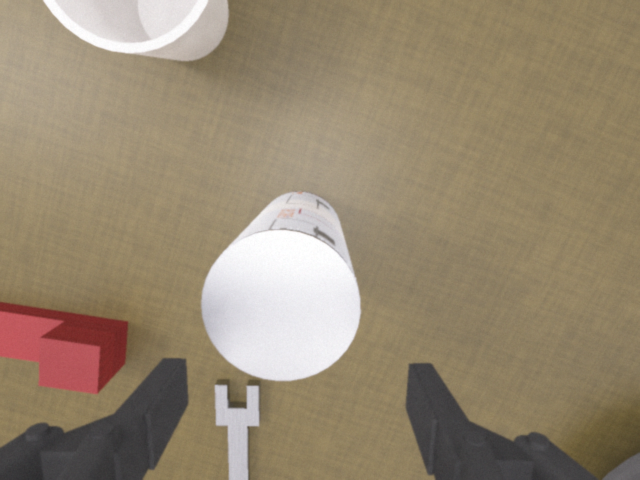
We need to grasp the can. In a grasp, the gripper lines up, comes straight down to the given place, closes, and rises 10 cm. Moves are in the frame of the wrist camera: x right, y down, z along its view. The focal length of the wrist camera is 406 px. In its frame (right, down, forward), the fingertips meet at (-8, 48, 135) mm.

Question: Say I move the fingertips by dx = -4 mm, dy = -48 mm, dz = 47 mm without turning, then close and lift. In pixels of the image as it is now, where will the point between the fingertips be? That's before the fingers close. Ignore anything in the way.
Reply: (293, 239)

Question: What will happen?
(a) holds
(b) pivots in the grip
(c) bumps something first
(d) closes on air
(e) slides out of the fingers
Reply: a

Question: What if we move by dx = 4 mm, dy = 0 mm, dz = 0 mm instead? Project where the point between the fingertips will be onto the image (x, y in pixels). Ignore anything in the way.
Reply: (310, 383)

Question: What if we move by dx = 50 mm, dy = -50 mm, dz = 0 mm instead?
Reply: (446, 233)
